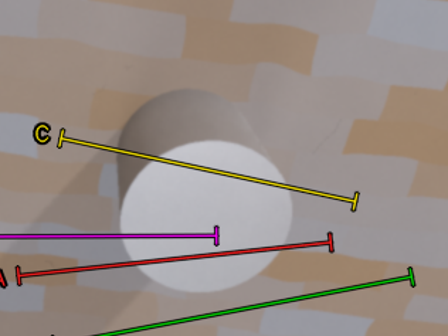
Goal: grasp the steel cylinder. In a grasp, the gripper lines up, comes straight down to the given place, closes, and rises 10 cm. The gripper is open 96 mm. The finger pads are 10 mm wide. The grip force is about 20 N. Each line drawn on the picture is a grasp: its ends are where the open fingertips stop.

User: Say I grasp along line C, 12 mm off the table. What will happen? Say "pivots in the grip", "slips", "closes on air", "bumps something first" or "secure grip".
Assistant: secure grip
